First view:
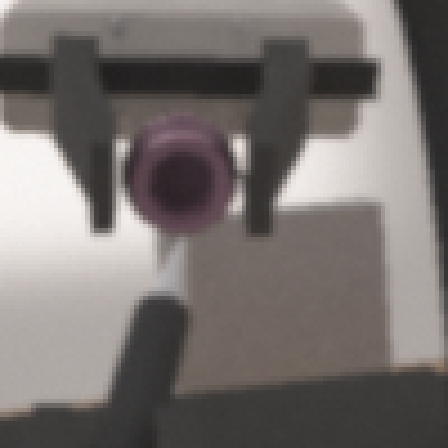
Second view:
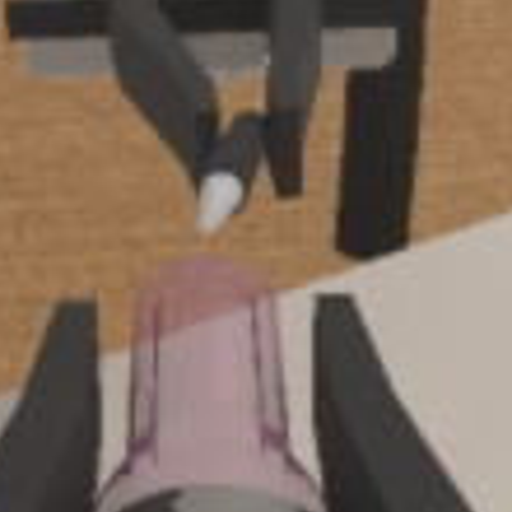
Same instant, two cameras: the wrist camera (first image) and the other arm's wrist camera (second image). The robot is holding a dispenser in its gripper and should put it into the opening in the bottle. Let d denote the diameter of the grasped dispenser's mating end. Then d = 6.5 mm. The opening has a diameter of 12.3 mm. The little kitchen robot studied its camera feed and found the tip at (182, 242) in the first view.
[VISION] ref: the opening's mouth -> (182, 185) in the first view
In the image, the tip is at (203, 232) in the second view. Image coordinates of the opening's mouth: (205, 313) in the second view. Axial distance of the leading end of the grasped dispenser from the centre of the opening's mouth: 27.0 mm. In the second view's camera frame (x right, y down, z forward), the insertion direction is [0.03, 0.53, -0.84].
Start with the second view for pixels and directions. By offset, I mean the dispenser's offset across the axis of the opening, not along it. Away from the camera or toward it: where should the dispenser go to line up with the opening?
Toward it

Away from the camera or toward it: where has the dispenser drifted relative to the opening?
Away from it

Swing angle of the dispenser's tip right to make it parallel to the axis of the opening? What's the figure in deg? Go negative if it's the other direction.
7

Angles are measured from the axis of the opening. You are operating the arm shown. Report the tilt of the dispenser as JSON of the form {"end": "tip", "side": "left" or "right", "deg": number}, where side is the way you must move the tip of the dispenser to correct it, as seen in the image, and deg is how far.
{"end": "tip", "side": "right", "deg": 7}

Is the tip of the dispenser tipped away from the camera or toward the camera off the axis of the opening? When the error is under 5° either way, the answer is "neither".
Toward

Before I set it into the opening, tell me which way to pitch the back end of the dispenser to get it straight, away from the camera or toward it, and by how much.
Toward the camera by 21°
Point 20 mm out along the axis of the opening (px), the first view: (183, 192)
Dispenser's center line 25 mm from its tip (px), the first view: (160, 320)
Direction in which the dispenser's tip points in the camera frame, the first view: [0.16, -0.44, 0.89]
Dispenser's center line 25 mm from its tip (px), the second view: (222, 190)
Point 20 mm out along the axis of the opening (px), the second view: (203, 216)
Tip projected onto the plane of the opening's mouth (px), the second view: (206, 361)
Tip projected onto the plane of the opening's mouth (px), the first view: (181, 227)
